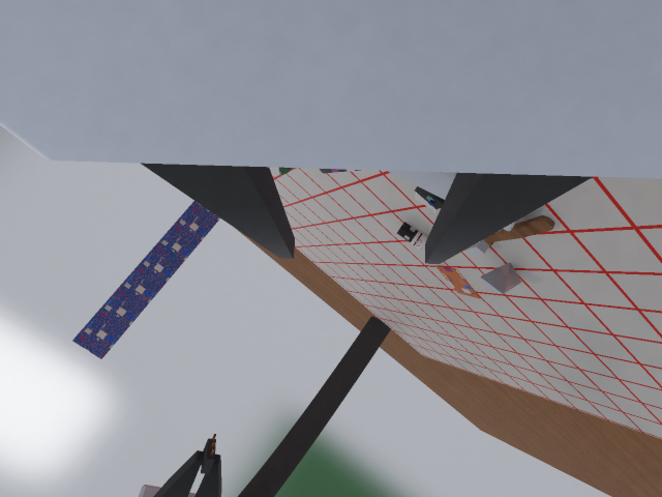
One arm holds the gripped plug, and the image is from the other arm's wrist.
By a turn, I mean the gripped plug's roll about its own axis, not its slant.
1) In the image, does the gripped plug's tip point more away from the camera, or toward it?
toward
